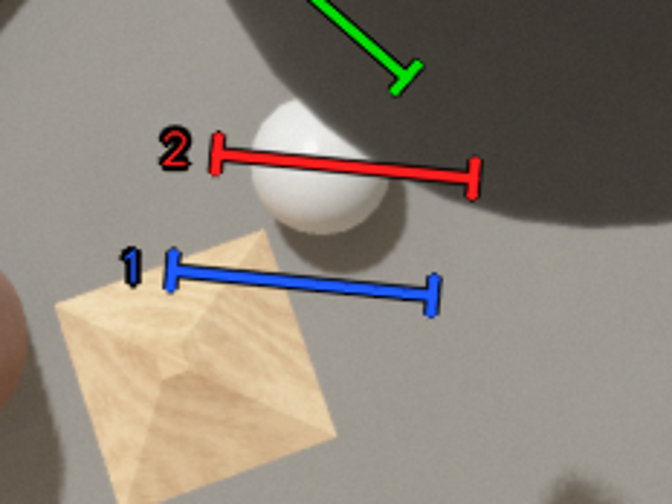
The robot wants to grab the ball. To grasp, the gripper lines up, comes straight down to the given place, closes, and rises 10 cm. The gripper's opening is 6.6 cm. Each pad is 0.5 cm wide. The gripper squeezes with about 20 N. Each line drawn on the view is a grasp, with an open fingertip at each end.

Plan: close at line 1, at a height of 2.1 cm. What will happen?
The fingers miss it, and close on air.
